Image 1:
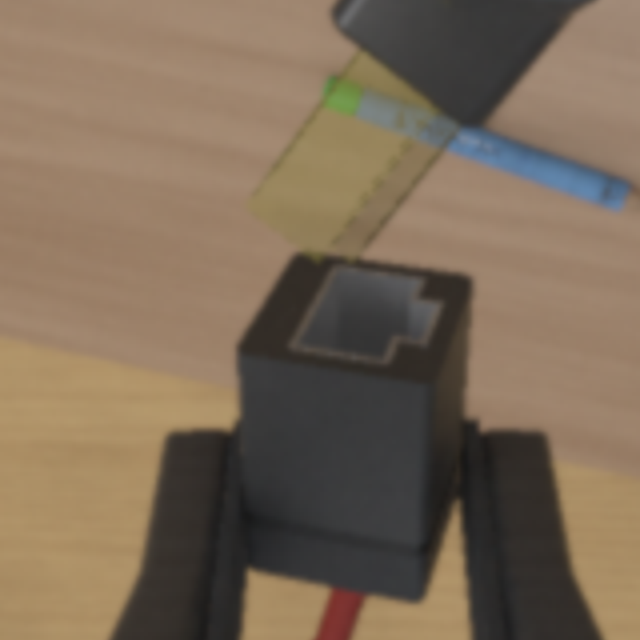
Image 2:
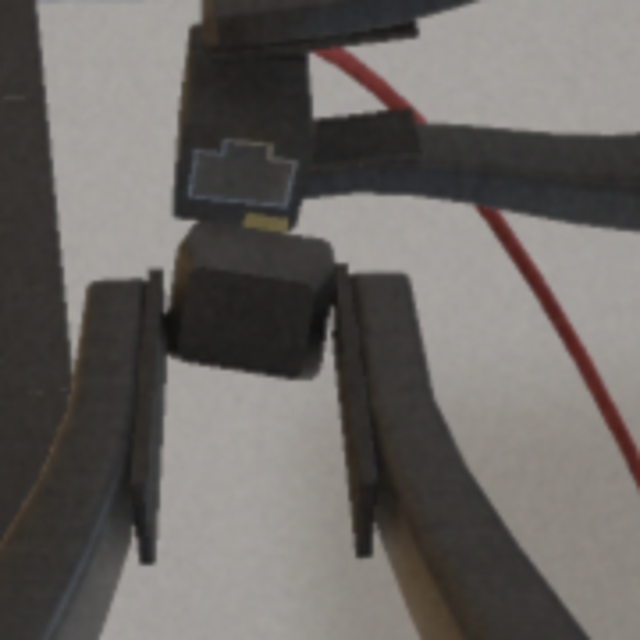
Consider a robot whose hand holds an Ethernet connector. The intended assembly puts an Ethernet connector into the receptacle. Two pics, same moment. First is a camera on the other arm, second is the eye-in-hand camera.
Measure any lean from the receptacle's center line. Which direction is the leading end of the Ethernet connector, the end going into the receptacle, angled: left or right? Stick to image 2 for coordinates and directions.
right
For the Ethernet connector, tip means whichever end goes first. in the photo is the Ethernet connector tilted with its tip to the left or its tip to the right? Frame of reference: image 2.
right
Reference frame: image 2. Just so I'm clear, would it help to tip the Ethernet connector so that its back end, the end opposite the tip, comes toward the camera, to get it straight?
No
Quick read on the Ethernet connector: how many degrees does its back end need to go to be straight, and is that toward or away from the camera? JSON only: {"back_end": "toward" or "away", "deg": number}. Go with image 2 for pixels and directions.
{"back_end": "away", "deg": 34}
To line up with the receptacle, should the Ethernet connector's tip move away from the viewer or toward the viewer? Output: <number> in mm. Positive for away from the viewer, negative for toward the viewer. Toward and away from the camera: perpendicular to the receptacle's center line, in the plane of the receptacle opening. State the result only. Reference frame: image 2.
-4.3
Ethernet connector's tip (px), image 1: (300, 208)
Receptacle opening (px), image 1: (359, 312)
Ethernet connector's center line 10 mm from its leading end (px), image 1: (377, 107)
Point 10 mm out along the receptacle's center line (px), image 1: (361, 201)
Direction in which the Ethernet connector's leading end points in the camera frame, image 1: [-0.57, 0.68, 0.46]
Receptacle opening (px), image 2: (241, 179)
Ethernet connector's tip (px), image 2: (261, 260)
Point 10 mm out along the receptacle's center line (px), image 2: (241, 232)
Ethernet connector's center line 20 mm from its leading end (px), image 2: (252, 294)
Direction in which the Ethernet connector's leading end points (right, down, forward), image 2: [0.06, -0.11, 0.99]
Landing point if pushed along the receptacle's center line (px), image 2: (260, 204)
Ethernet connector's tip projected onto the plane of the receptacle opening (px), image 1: (302, 324)
